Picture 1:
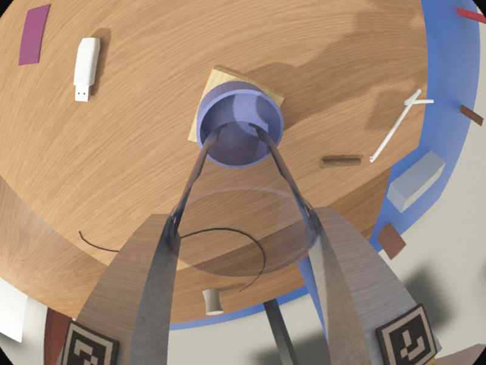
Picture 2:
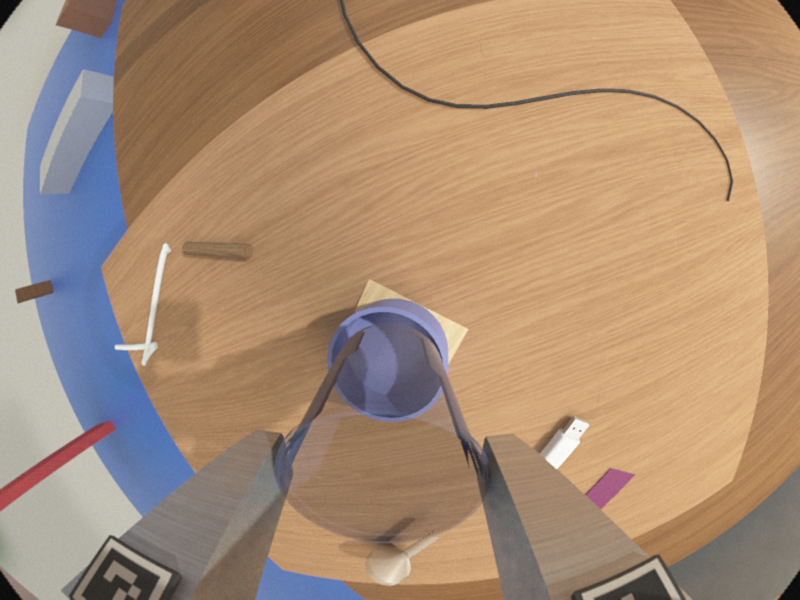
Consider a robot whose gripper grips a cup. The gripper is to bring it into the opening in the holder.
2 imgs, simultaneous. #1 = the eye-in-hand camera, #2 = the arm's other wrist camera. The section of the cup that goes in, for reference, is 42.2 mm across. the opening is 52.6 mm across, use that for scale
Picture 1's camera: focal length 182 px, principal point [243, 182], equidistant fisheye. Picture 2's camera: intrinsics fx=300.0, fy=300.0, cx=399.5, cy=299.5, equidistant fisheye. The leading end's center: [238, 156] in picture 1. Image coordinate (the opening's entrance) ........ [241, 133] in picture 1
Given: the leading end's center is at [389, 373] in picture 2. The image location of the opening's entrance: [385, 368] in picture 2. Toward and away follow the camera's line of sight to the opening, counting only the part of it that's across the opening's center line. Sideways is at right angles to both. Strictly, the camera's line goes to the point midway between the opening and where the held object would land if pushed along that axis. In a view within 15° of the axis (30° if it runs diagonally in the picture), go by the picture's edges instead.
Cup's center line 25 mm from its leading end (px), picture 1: [240, 183]
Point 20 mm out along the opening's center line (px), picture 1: [248, 149]
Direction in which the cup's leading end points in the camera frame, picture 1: [-0.04, -0.61, 0.80]
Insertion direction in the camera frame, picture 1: [-0.19, -0.68, 0.71]
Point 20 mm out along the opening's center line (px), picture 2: [375, 386]
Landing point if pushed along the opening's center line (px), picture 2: [396, 358]
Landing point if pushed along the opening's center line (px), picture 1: [234, 140]
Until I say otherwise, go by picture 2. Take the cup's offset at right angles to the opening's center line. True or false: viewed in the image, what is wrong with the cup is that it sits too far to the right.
True
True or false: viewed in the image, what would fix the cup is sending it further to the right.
False
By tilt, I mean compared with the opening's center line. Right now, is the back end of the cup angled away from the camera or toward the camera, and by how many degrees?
Away from the camera, 2.0 degrees
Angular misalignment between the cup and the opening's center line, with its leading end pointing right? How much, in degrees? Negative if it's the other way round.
-10.7
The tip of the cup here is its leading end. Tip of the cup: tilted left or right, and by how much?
Left by 10.7°
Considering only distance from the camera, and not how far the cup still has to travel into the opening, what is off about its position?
It is too close to the camera
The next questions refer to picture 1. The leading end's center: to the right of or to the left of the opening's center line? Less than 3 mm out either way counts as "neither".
Left
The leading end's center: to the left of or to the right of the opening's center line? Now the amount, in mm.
6.3 mm left
